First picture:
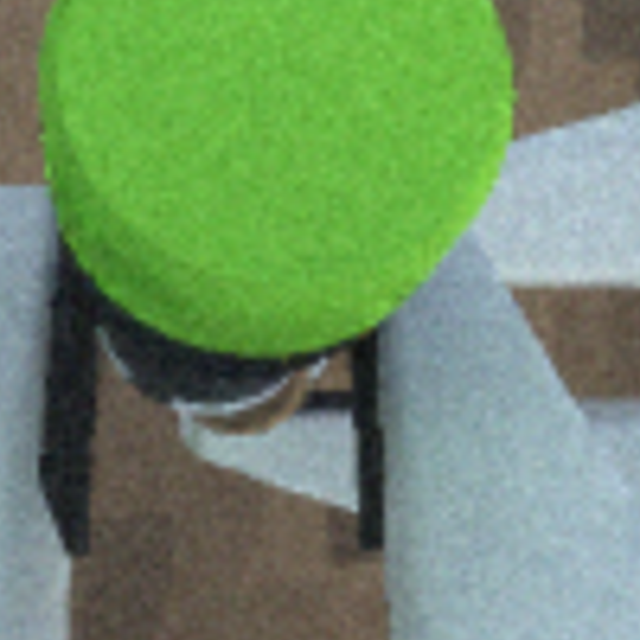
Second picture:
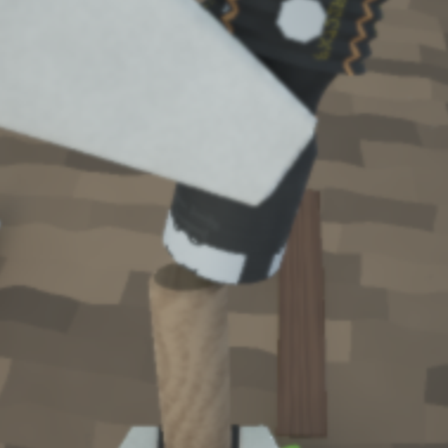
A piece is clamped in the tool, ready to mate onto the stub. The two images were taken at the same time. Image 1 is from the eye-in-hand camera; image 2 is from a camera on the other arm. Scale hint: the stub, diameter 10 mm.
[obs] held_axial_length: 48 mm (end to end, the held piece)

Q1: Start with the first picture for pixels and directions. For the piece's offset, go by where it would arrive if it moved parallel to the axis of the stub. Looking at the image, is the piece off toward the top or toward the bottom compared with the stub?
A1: It's off toward the top of the image.
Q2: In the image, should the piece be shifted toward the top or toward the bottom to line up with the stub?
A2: Toward the bottom
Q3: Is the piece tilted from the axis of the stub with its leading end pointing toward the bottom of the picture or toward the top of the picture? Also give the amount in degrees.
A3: 14.8° down
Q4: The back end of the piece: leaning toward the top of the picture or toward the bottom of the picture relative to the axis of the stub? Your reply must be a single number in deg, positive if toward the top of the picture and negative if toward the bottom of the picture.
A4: 14.8
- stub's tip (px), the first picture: [238, 368]
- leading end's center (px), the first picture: [206, 308]
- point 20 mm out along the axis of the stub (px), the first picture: [222, 395]
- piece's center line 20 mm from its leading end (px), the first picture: [229, 237]
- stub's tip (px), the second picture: [187, 275]
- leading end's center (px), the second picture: [221, 250]
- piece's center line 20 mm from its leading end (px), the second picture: [263, 105]
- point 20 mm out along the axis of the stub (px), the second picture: [180, 119]
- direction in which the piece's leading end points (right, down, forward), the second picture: [-0.25, 0.83, 0.49]
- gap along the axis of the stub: 2.2 mm
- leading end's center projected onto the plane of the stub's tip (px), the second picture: [221, 266]
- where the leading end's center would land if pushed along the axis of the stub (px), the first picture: [208, 307]
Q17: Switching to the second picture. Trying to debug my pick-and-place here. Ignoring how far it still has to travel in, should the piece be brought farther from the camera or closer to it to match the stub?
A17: Closer
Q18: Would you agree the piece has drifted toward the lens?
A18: No
